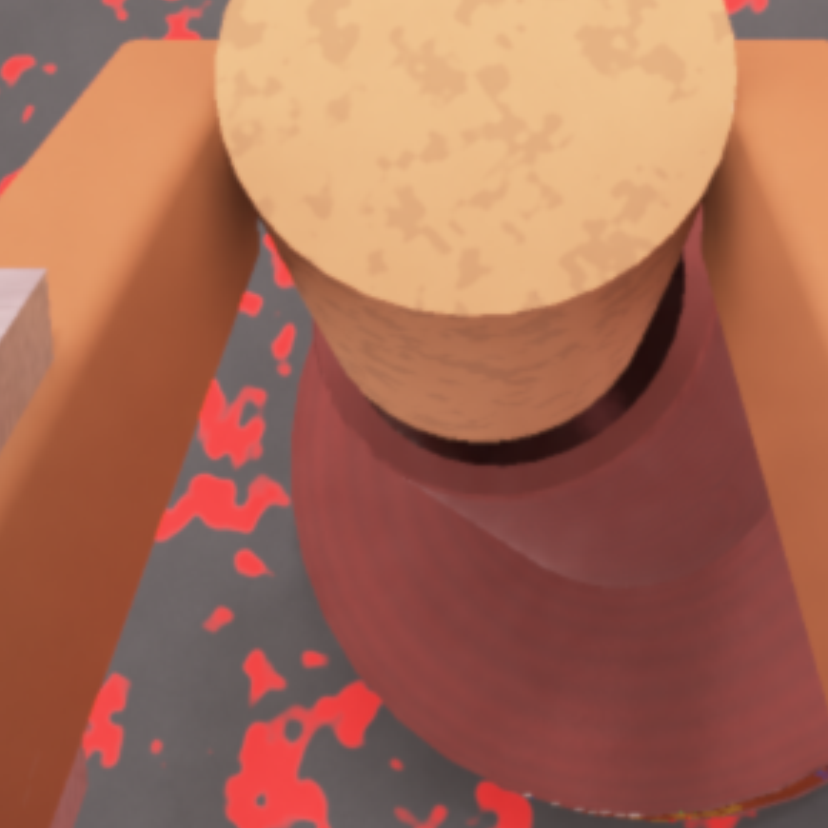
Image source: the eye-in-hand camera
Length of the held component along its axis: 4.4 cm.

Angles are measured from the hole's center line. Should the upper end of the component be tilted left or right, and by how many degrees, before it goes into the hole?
Left, 17 degrees
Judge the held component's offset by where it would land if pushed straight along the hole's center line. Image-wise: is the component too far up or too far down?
Too far down
